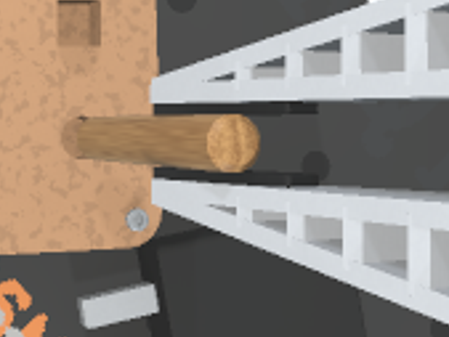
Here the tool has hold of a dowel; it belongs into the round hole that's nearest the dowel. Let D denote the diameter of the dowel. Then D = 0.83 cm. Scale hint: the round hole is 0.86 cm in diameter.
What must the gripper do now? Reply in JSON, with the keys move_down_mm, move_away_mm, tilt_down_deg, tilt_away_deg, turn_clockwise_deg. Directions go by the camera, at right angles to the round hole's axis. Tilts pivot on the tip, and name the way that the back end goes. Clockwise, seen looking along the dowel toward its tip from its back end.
{"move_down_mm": 0.0, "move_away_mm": 0.0, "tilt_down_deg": 0, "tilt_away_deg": 0, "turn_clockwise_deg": 0}
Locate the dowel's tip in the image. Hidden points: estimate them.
(95, 138)
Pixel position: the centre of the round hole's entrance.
(82, 137)
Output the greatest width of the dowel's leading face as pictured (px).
33 px
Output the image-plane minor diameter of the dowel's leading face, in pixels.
31 px
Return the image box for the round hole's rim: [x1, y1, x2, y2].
[61, 116, 102, 159]
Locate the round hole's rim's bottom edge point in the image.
(81, 159)
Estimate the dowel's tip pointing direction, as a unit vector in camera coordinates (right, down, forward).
[-0.26, 0.05, 0.96]
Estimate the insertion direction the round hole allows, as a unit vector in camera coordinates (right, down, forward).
[-0.26, 0.05, 0.97]
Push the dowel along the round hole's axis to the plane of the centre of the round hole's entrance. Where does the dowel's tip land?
(82, 137)
